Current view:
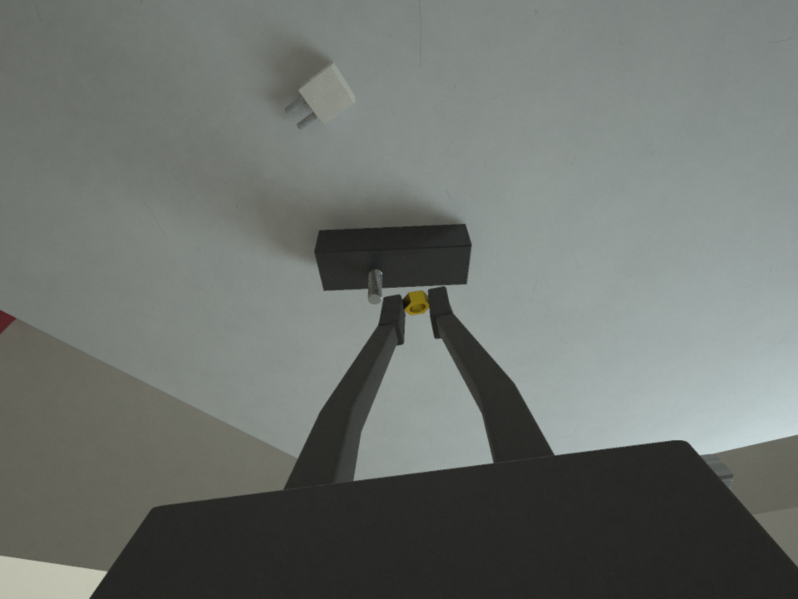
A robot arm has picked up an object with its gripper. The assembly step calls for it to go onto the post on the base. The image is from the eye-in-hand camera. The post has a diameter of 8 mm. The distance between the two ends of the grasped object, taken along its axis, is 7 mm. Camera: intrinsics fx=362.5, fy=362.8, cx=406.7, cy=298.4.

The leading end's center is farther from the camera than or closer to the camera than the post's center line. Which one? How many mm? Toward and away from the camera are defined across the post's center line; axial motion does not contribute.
Closer, 4 mm
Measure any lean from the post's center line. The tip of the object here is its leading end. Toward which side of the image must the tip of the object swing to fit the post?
Right
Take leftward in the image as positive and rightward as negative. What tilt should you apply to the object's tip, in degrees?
-8°
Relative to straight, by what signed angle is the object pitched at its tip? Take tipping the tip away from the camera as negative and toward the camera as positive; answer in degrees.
+13°
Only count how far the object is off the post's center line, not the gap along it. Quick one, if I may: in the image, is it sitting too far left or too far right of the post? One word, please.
right
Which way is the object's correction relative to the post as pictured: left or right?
Left
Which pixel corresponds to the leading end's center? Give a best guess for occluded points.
(415, 297)
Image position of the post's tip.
(374, 299)
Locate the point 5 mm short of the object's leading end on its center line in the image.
(417, 305)
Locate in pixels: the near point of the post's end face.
(374, 294)
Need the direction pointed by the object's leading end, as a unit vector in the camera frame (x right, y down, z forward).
[-0.19, -0.82, 0.54]
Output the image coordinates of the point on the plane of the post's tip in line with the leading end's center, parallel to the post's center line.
(414, 293)
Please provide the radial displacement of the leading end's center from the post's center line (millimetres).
22 mm
